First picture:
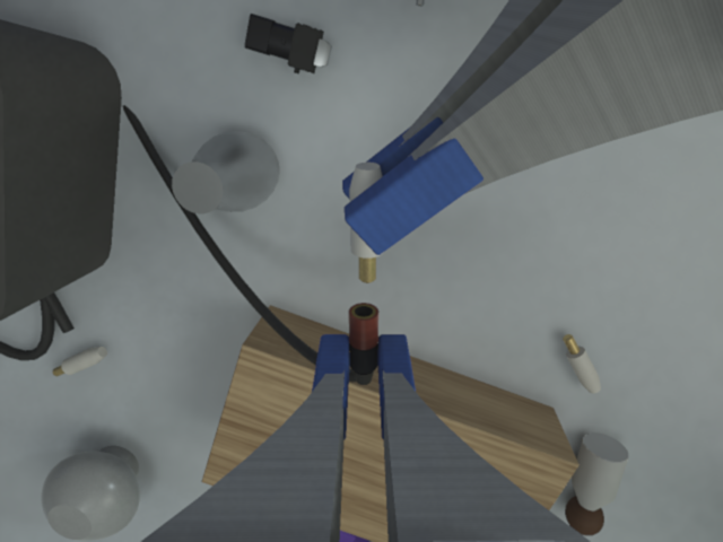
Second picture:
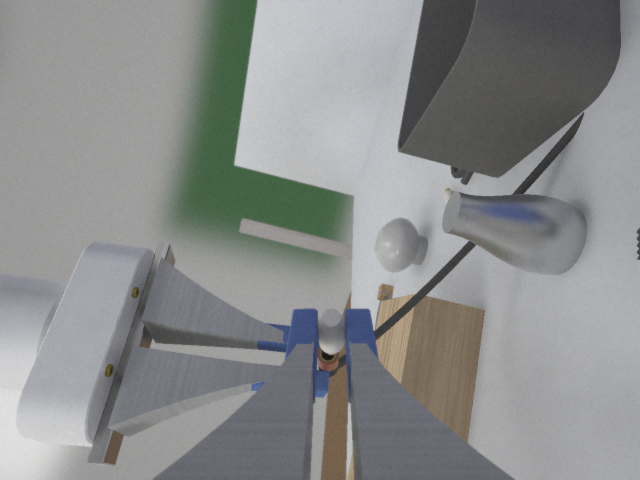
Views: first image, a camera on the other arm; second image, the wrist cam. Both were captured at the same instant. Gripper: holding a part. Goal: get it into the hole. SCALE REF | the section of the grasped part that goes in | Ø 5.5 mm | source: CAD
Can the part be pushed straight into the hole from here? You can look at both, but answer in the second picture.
Not yet. Move the part 2 mm left and 1 mm away from the camera. Then guide it straight in.
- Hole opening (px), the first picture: (363, 311)
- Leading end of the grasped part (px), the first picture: (367, 279)
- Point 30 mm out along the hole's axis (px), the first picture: (363, 228)
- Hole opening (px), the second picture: (328, 353)
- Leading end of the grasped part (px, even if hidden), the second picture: (331, 349)
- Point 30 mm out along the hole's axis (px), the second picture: (327, 331)
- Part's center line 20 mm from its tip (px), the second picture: (331, 333)
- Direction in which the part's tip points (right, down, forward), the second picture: [0.01, 0.54, 0.84]
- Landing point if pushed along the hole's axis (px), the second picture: (331, 356)
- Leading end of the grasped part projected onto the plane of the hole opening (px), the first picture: (367, 308)
